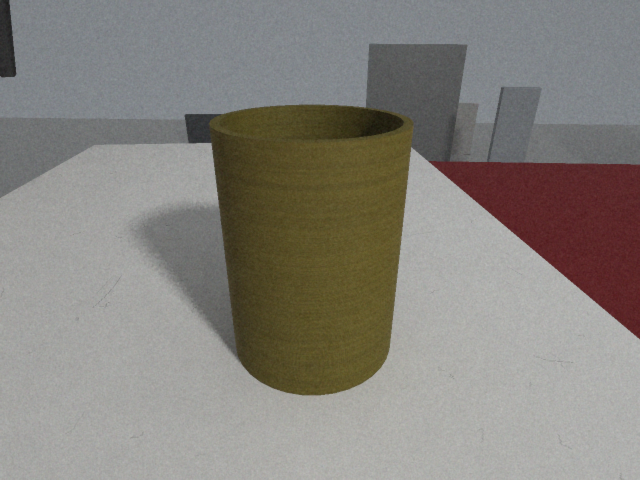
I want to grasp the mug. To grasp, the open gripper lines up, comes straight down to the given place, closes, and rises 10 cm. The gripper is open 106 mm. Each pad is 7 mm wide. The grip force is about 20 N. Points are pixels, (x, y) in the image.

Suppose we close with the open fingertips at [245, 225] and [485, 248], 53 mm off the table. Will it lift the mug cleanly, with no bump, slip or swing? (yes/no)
no
